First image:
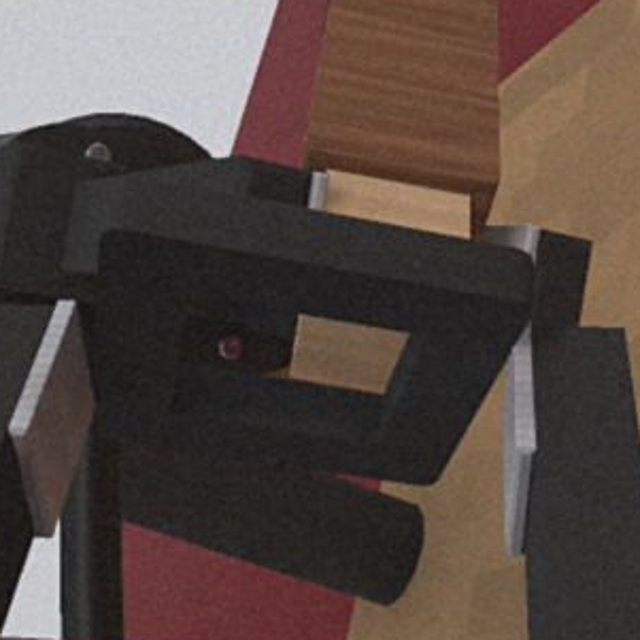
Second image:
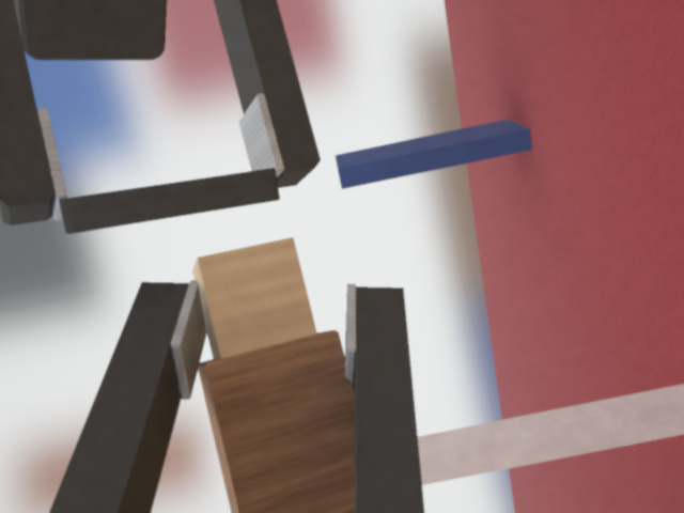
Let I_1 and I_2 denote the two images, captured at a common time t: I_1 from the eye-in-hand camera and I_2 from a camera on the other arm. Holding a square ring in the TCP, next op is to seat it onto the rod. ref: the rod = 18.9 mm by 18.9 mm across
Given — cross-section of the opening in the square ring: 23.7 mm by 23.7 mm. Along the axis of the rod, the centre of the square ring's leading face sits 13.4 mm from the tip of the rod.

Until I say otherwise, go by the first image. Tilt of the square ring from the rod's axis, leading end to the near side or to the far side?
Near side

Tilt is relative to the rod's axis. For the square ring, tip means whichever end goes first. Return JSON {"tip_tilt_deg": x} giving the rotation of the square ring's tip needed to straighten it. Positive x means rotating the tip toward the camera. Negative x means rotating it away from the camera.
{"tip_tilt_deg": -13}
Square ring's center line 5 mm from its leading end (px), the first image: (293, 363)
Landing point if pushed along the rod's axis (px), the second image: (188, 273)
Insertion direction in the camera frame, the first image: [0.02, -0.66, 0.75]
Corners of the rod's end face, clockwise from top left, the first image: (312, 267), (468, 295), (435, 401), (289, 377)

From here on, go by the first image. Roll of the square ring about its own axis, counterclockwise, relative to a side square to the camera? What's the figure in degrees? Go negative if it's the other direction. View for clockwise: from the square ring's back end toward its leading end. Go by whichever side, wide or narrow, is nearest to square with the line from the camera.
-5
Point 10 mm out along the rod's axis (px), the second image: (229, 207)
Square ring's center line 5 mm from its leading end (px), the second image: (170, 192)

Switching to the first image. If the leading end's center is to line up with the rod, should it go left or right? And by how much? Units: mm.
9.1 mm right
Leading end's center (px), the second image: (174, 214)
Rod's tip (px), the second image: (240, 254)
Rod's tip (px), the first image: (376, 337)

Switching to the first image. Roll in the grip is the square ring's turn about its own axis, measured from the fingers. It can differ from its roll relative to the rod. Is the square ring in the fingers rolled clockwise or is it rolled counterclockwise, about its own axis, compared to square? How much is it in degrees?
13° clockwise
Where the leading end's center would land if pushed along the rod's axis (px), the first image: (310, 244)

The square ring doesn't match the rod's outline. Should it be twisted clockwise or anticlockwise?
anticlockwise
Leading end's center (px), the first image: (298, 324)

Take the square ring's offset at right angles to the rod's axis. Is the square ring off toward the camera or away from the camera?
toward the camera

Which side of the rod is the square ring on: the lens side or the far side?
the lens side

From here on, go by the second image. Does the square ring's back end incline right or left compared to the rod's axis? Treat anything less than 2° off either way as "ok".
Right
